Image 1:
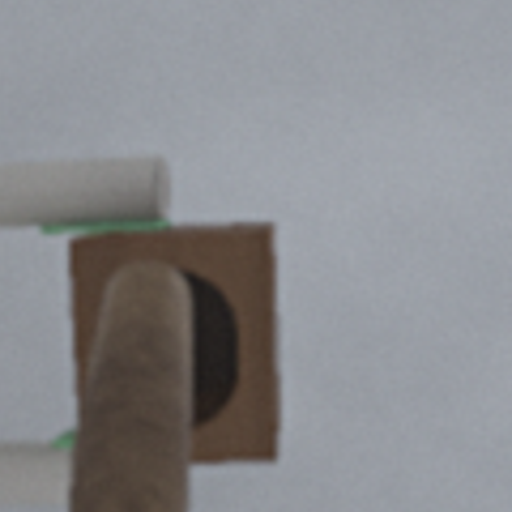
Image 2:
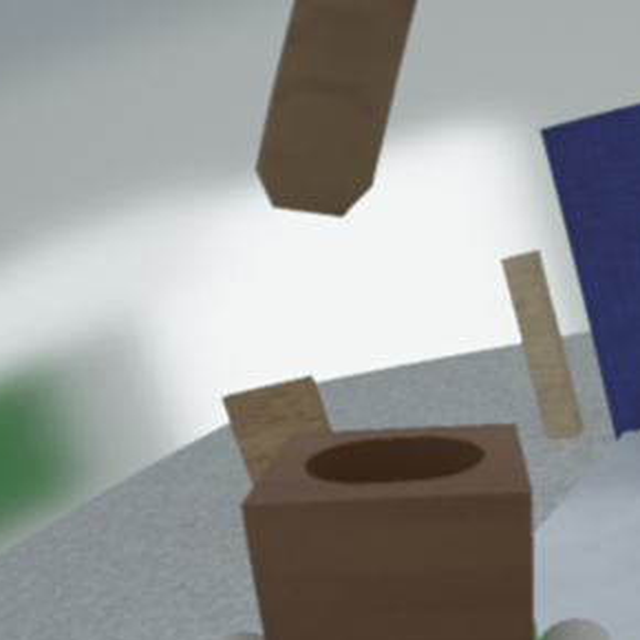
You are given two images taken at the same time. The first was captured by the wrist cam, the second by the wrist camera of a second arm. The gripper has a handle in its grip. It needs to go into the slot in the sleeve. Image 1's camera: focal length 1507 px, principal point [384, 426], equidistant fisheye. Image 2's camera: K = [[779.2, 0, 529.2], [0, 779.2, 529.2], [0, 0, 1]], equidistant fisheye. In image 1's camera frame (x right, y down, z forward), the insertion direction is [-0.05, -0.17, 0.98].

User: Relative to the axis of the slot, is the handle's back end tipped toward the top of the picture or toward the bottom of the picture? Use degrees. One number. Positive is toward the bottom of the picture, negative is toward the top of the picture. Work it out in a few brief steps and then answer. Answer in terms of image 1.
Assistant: Leading end at [149, 308]
30 mm back along its center line: [138, 410]
If it were straight, that would be at [116, 338]
The difference has a component of 73.9 px toward the bottom of the picture
At about 10.89 px/mm, that's 73.9 / 10.89 = 6.8 mm
Its back end leans asin(6.8 / 30) = 13° that way, so its leading end points toward the top of the picture
Answer: +13

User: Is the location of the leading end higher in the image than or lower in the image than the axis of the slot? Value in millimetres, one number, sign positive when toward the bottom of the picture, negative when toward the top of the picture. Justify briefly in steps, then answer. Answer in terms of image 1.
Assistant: Leading end at [149, 308], slot at [172, 351]
Gap along the axis ≈ 28.7 mm
Pushed straight in, it lands at [172, 288]
Its miss has a component of 62.7 px toward the top of the picture
Scale that way ≈ 7.69 px/mm
Offset = 62.7 / 7.69 = 8.2 mm
Answer: -8.2

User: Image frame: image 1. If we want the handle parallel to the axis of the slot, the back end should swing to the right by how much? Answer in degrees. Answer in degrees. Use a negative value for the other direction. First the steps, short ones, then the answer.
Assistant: Leading end at [149, 308]
30 mm back along its center line: [138, 410]
If it were straight, that would be at [116, 338]
The difference has a component of 19.2 px to the right
At about 10.86 px/mm, that's 19.2 / 10.86 = 1.8 mm
Its back end leans asin(1.8 / 30) = 3° that way, so its leading end points to the left
Answer: -3
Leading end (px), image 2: [307, 213]
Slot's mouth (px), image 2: [394, 458]
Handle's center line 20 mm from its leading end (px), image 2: [345, 41]
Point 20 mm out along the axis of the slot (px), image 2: [383, 286]
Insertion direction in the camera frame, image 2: [0.01, 0.92, 0.39]
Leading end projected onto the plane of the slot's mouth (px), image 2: [326, 460]
